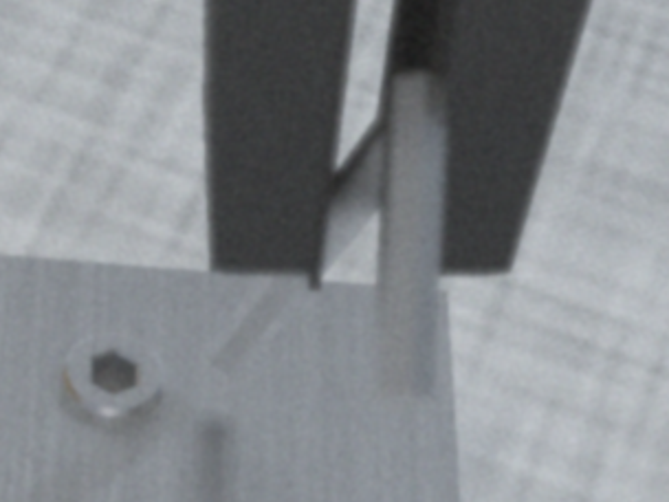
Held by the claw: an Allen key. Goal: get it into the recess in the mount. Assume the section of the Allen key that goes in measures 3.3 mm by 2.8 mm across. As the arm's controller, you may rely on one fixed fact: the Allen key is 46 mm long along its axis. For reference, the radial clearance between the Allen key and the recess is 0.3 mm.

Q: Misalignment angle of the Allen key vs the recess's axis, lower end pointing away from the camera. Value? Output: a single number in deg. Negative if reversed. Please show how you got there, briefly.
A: Lower end at [229, 355]
30 mm back along its center line: [339, 213]
If it were straight, that would be at [297, 50]
The difference has a component of 126.1 px closer to the camera
At about 12.01 px/mm, that's 126.1 / 12.01 = 10.5 mm
Its tail end leans asin(10.5 / 30) = 20° that way, so its lower end points farther from the camera
=> 20
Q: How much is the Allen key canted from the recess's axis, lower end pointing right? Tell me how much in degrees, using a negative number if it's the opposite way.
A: -8
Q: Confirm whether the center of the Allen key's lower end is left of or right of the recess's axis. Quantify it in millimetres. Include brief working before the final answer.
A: Lower end at [229, 355], recess at [114, 371]
Gap along the axis ≈ 3.1 mm
Pushed straight in, it lands at [223, 380]
Its miss has a component of 109.4 px right
Scale that way ≈ 13.06 px/mm
Offset = 109.4 / 13.06 = 8.4 mm
=> right, 8.4 mm
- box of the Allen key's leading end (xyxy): [210, 335, 248, 375]
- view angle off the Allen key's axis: 21°
